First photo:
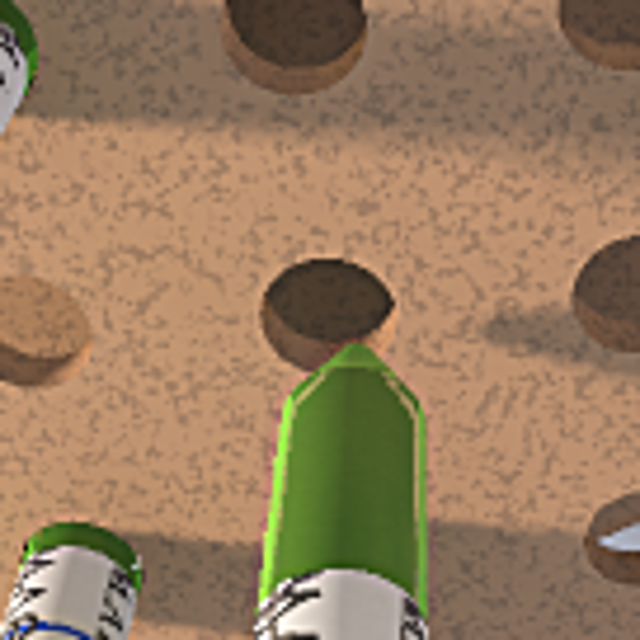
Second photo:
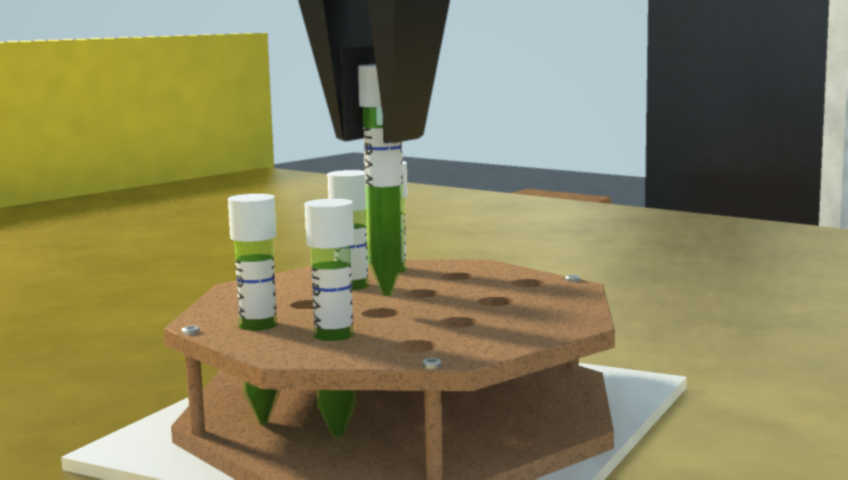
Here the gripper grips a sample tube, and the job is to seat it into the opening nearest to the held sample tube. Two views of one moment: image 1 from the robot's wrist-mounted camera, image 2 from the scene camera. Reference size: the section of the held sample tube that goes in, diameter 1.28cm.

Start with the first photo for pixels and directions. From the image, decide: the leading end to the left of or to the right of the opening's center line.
right
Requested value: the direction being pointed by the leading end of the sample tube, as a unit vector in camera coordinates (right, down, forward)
[-0.02, -0.35, 0.94]
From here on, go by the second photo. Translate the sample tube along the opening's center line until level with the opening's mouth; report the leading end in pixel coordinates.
(387, 314)
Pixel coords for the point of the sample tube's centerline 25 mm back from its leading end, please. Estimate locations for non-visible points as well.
(385, 225)
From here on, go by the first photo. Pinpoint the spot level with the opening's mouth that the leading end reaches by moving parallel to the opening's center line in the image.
(360, 319)
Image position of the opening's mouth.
(328, 317)
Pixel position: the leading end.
(358, 357)
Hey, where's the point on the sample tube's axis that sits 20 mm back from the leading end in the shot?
(350, 483)
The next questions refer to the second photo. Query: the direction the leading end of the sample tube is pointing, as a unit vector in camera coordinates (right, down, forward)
[0.02, 0.98, 0.20]
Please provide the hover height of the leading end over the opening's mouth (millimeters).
6.9
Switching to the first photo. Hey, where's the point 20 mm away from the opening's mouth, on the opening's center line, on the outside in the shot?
(316, 434)
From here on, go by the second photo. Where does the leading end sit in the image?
(387, 295)
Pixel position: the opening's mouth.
(380, 312)
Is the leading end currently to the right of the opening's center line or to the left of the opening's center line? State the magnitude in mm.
2.5 mm right
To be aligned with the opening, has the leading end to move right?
no
